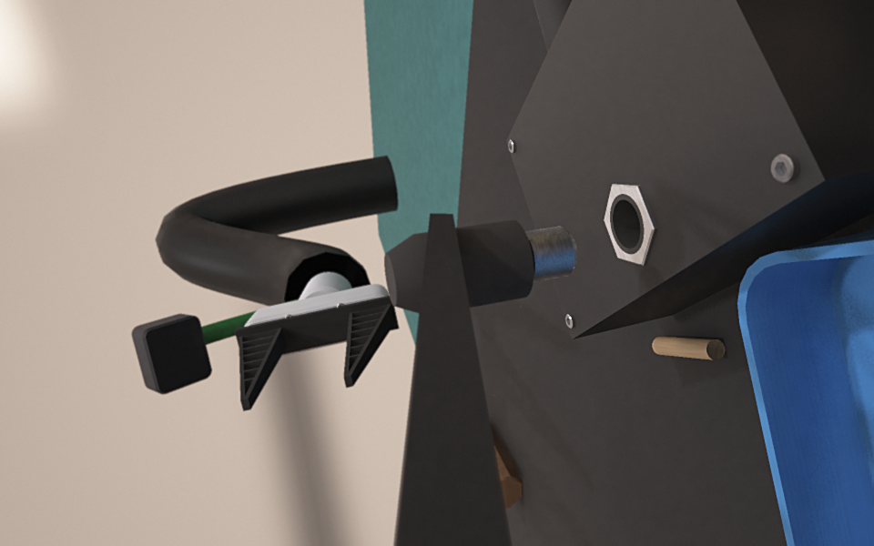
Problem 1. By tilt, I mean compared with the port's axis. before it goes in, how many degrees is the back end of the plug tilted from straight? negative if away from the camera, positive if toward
+2°
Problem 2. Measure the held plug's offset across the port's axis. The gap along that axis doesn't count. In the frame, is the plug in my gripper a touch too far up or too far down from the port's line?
down
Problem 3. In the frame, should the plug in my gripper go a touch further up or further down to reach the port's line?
up
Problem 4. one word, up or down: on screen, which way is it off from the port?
down
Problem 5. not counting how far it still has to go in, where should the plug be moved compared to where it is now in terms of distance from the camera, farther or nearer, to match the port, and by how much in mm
farther, 4 mm
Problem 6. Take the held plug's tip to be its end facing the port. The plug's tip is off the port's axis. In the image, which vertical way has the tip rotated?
Down
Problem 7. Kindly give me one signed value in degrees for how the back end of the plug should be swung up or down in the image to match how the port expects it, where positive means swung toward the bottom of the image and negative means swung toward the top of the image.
+2°
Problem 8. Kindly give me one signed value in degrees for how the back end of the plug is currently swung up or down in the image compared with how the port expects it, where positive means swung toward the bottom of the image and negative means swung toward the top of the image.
-2°
